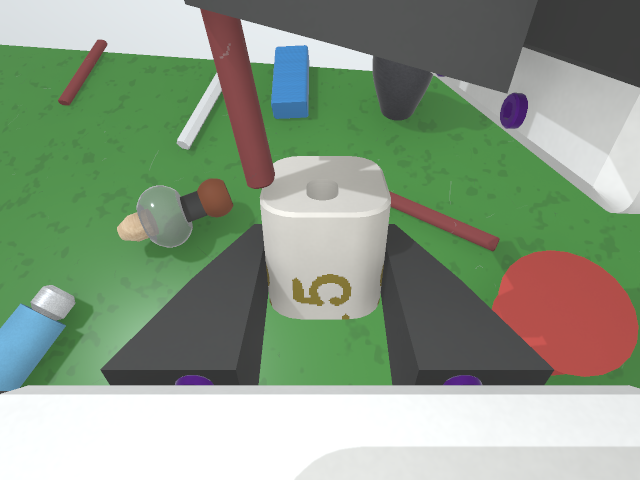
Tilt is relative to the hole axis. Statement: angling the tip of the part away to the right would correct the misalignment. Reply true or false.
false

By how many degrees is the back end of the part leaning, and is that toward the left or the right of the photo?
8°, toward the left.

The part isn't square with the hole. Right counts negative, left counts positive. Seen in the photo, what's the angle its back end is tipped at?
8°

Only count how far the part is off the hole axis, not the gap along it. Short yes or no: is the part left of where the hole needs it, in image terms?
Yes

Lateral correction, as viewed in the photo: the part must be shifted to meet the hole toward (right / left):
Right

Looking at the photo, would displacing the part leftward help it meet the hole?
No

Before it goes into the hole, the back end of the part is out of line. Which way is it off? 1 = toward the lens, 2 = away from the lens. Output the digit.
2

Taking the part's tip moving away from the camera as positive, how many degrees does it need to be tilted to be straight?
4°

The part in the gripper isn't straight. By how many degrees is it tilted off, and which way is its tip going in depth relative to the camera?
4°, tip toward the camera
